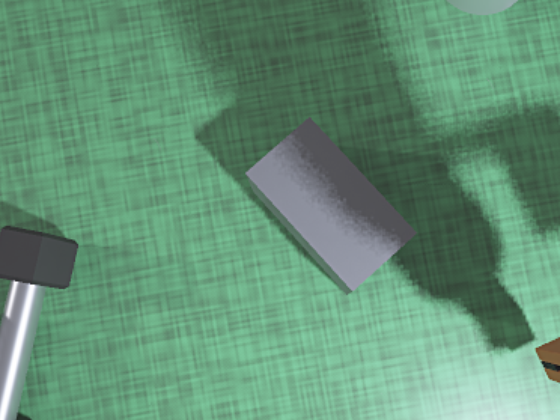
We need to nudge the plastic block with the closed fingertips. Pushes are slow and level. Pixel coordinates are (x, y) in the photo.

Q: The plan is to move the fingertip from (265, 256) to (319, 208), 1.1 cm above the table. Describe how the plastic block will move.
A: It slides, and turns clockwise by about 20° (seen from above).
